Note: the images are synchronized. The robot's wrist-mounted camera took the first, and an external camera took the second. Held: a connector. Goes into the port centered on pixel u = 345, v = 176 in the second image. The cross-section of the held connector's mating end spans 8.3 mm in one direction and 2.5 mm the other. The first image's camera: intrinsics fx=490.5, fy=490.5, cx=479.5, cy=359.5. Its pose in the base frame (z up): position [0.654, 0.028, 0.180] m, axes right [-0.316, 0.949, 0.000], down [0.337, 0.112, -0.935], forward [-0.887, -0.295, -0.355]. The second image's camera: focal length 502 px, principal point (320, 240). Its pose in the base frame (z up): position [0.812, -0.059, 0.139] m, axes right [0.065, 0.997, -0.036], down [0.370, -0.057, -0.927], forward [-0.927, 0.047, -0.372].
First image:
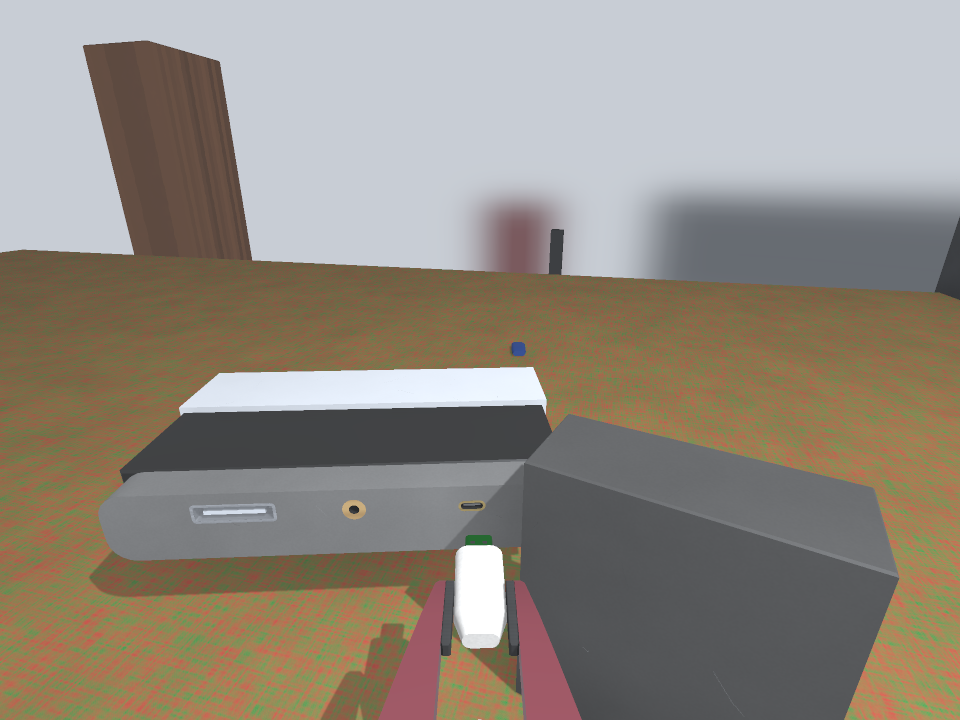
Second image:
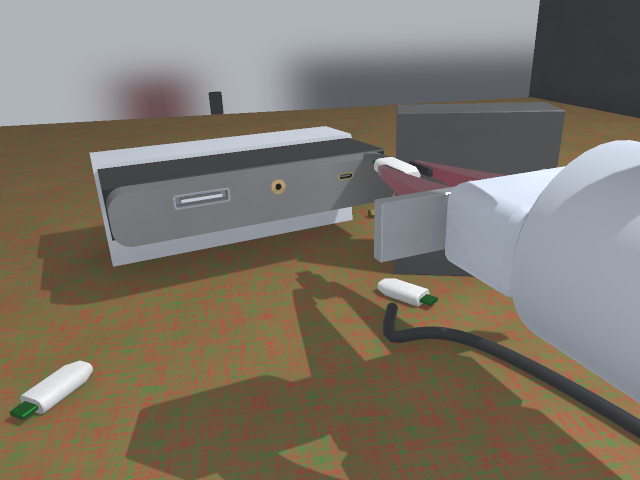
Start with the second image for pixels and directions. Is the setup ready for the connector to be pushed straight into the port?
Not yet. Tilt the connector's tail end 2.5 deg up in the image, pivoting on its tip. Shift the connector 15.2 mm down in the image and 6.7 mm away from the camera. Then guide it straight in.
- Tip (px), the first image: (478, 537)
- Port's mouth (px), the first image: (471, 505)
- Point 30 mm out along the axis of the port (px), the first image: (475, 562)
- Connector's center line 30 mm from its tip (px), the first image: (480, 623)
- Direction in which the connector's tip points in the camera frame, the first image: [-0.02, -0.38, 0.92]
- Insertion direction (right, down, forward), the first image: [-0.05, -0.35, 0.93]
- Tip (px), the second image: (378, 161)
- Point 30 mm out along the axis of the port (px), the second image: (370, 187)
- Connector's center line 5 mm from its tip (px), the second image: (382, 163)
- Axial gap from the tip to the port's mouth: 37.3 mm
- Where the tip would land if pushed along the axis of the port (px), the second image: (346, 149)
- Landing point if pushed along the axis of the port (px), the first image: (473, 469)
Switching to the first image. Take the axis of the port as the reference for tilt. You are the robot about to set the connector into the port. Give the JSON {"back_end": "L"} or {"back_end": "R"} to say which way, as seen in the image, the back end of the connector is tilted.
{"back_end": "L"}
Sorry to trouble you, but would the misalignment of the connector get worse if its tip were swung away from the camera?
No
